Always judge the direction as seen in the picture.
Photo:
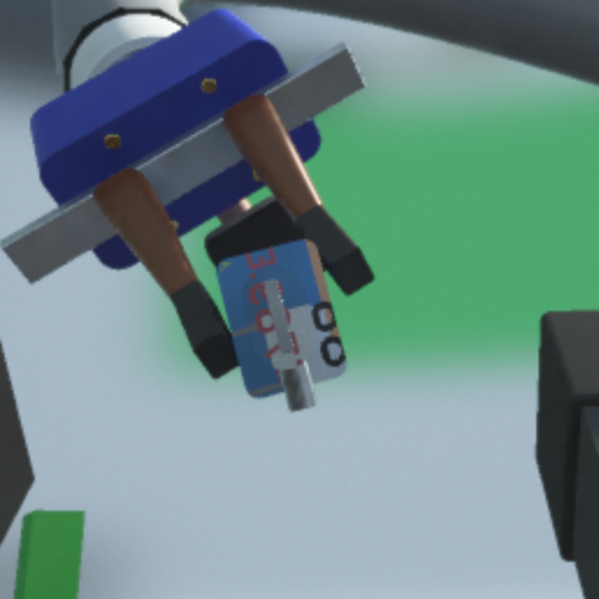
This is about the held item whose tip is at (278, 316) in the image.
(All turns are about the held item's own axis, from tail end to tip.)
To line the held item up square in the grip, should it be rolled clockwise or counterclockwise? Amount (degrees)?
Counterclockwise, 17°
